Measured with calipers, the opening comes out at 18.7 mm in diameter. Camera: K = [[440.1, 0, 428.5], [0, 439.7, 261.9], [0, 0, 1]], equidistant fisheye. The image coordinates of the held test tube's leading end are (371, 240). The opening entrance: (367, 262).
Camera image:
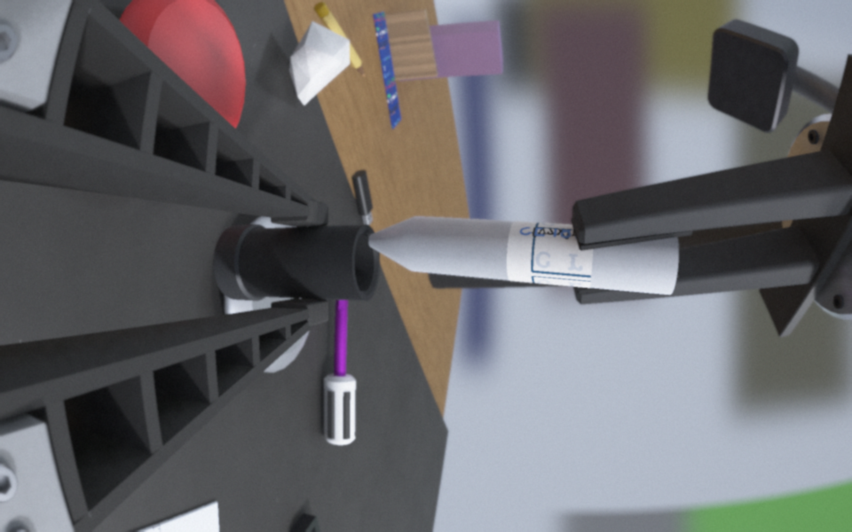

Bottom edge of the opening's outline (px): (367, 291)
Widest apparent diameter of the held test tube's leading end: 13 px
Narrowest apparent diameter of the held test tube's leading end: 6 px
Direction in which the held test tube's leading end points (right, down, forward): [-0.93, -0.08, 0.36]
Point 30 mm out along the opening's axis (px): (461, 262)
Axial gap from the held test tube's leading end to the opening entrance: 2 mm
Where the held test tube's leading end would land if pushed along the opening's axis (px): (367, 240)
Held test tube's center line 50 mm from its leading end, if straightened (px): (533, 238)
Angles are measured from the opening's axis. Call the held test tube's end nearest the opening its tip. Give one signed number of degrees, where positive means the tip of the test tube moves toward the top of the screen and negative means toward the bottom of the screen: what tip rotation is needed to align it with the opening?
-4.4
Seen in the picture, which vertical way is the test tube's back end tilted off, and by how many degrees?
Down, 4.4°
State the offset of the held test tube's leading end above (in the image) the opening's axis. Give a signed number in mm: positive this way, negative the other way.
7
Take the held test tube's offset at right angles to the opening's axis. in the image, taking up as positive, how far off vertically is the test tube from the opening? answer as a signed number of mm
+7 mm
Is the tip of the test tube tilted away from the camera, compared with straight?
Yes
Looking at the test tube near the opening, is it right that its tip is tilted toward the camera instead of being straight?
No
